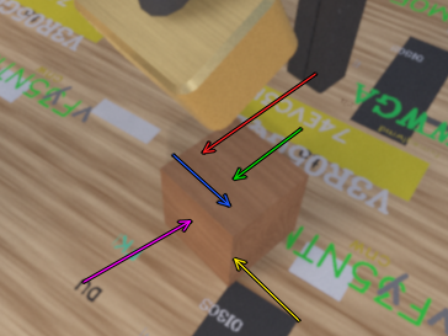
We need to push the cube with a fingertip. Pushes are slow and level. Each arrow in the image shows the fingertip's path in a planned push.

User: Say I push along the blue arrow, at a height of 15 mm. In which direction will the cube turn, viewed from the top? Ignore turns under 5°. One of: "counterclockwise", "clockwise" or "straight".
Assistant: straight
